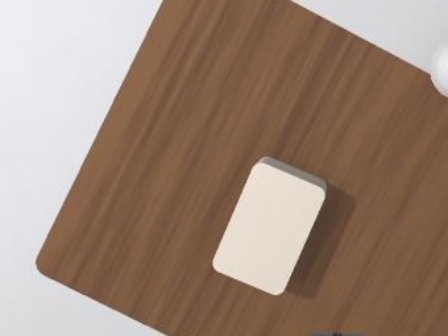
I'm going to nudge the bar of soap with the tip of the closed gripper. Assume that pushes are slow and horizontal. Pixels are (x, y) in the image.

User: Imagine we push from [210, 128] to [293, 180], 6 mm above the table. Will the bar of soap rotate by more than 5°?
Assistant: Yes
